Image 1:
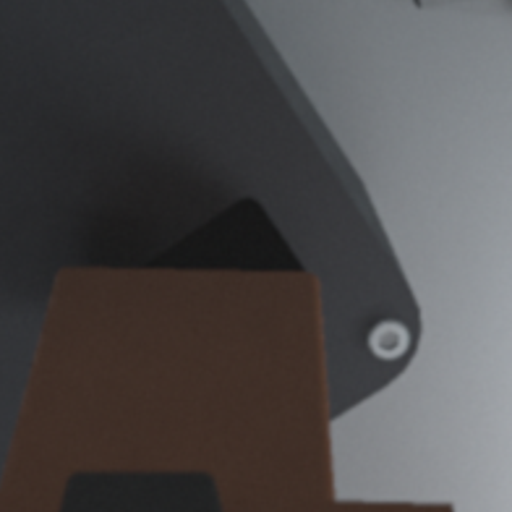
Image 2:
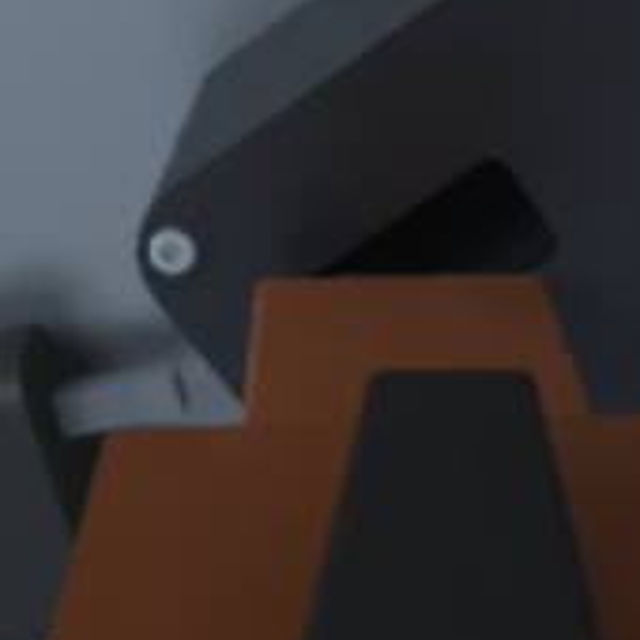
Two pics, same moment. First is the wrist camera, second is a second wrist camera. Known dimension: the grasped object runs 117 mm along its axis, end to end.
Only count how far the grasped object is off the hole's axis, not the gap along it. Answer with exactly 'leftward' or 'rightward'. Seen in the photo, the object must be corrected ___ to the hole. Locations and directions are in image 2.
rightward
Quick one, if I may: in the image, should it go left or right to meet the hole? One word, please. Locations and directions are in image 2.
right
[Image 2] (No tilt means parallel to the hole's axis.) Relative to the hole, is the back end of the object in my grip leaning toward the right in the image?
Yes
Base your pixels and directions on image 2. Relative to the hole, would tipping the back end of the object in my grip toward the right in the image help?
No
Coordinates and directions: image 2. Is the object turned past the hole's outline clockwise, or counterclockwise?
clockwise
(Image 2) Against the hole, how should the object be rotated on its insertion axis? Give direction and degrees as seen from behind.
Anticlockwise 35°
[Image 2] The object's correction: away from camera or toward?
Toward the camera.
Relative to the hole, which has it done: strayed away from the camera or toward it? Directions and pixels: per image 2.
away
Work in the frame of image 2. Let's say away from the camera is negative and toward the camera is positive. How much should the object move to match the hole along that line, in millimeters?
+2.2 mm
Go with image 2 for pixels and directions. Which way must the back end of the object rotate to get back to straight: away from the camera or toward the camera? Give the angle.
Away from the camera, 4°
